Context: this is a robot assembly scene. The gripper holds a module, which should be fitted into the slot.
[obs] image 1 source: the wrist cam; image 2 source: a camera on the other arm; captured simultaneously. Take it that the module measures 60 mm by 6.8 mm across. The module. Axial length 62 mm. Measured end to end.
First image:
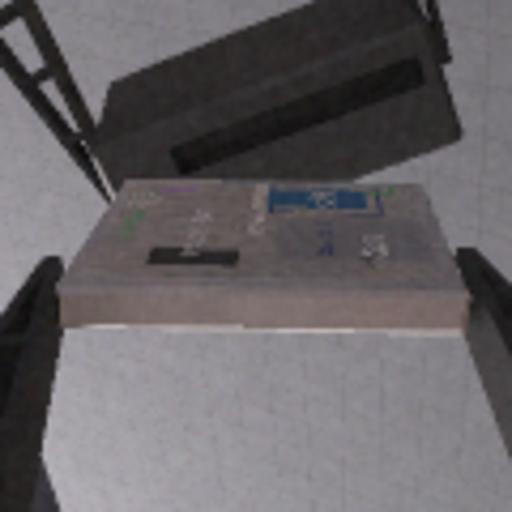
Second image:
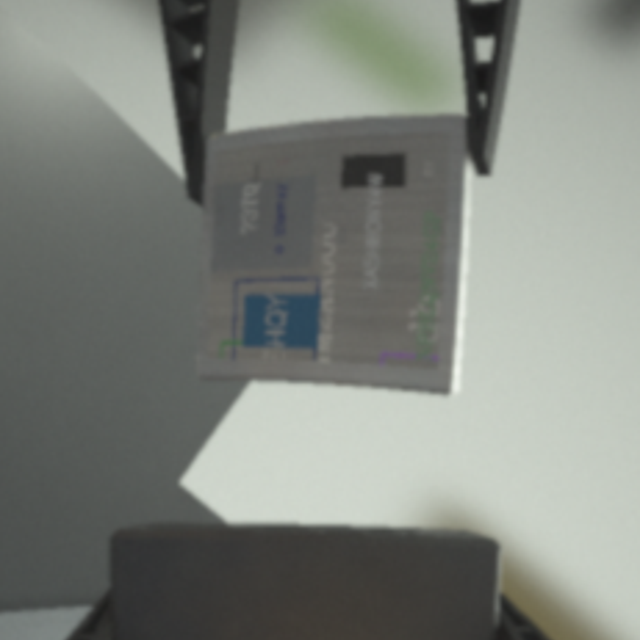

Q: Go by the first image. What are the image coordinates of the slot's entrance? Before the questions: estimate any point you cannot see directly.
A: (297, 115)
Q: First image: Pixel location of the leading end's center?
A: (273, 195)
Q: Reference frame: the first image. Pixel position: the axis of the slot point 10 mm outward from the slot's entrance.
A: (301, 131)
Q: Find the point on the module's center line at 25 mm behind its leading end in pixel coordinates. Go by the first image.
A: (269, 233)
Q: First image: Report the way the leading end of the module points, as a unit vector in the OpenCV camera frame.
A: [0.05, -0.41, 0.91]
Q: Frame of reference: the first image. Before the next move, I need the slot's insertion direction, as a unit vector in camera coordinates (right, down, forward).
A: [-0.05, -0.55, 0.84]
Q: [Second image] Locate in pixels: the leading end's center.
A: (319, 384)
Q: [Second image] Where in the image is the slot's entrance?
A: (275, 528)
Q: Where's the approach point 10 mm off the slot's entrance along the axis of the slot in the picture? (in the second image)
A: (276, 482)
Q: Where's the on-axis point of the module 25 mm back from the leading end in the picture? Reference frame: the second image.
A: (325, 273)
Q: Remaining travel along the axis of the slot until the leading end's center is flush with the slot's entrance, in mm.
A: 32.2 mm
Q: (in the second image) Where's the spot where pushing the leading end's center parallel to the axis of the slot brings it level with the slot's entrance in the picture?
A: (316, 528)
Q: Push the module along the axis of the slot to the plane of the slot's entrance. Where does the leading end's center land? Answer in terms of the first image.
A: (264, 137)
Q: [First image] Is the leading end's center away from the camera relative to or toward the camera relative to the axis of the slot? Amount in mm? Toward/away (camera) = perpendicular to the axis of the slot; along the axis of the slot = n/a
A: 3.6 mm away
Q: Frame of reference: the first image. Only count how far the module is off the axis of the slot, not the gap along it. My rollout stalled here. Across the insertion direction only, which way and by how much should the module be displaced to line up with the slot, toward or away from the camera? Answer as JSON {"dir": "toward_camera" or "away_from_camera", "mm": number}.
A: {"dir": "toward_camera", "mm": 3.6}
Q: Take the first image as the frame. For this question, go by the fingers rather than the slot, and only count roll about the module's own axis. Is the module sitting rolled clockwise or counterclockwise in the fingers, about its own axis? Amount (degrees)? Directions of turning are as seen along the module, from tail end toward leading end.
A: 0.5° clockwise
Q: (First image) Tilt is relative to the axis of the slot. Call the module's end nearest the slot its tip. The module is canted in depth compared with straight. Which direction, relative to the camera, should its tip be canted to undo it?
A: Toward the camera
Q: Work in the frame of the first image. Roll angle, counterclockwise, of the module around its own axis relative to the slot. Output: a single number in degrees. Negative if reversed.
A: -21.5
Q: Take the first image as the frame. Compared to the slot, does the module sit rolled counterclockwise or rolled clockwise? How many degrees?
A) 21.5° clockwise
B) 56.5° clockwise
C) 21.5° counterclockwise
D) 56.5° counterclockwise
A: A
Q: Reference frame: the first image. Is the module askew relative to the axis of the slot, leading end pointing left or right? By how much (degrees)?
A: 3.6° right
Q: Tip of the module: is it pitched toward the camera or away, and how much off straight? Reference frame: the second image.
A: Away, 10.8°
